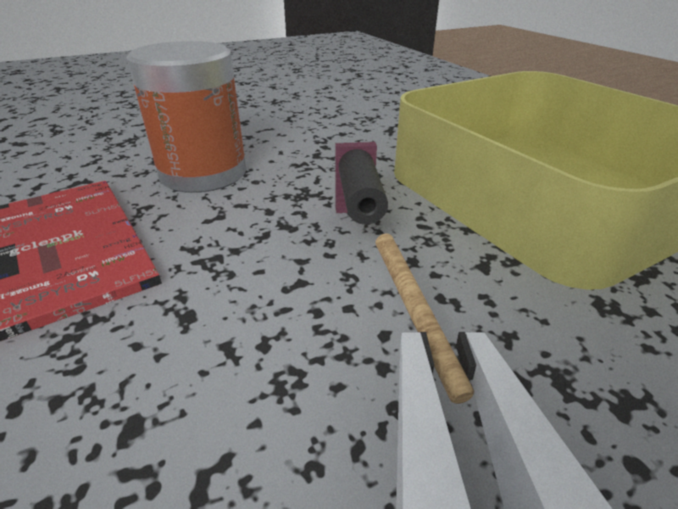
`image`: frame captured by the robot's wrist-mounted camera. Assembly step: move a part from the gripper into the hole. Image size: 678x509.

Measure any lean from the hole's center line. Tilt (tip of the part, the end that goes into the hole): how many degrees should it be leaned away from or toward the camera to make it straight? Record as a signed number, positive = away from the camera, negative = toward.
8.5°

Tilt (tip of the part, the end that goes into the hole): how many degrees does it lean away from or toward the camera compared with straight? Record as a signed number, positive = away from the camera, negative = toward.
-8.5°

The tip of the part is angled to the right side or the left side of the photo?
It is angled to the left side.

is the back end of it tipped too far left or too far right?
right

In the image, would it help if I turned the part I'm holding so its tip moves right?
Yes

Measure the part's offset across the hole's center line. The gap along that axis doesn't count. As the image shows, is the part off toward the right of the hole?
Yes
